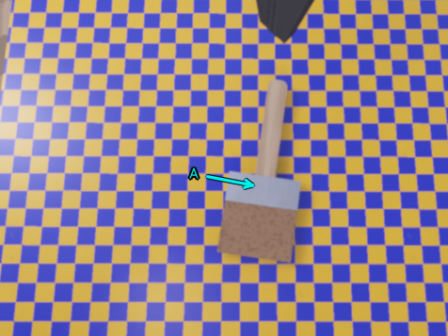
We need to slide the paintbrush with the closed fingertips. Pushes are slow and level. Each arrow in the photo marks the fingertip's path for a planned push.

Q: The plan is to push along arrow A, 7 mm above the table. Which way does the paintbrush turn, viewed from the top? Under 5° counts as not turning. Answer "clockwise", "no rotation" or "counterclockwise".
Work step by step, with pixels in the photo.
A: The push goes from (207, 176) to (252, 185).
In the photo, it goes mostly right.
The center of mass is at (263, 187).
The push's line passes through the center of mass.
Pushing right, through the center of mass, slides it with almost no turn.
Answer: no rotation
